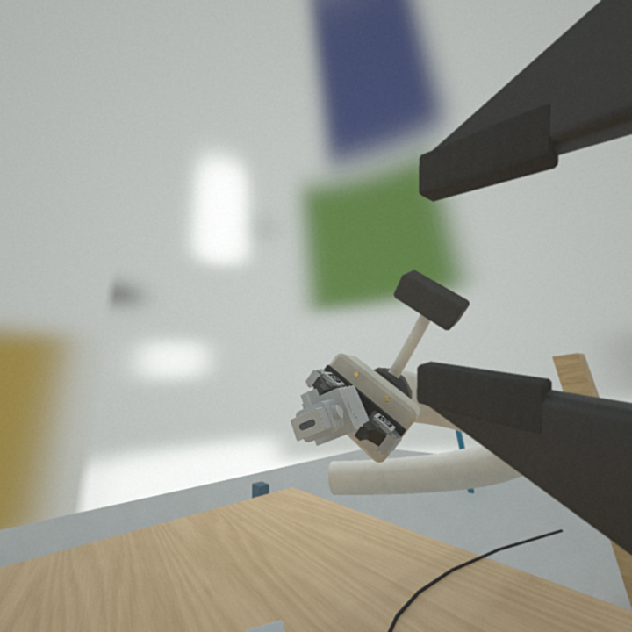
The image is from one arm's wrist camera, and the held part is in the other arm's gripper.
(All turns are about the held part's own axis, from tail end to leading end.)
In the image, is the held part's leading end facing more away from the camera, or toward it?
toward

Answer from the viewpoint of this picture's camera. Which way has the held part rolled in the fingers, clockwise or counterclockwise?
clockwise
